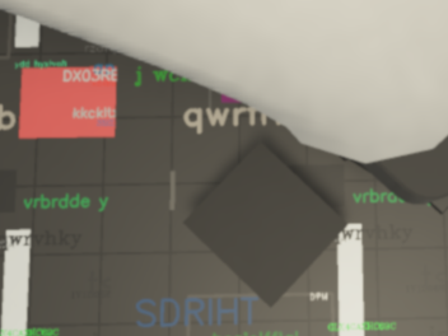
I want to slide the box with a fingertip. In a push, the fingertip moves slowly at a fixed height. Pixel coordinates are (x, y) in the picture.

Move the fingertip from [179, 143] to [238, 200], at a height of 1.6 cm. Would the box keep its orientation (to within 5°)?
Yes
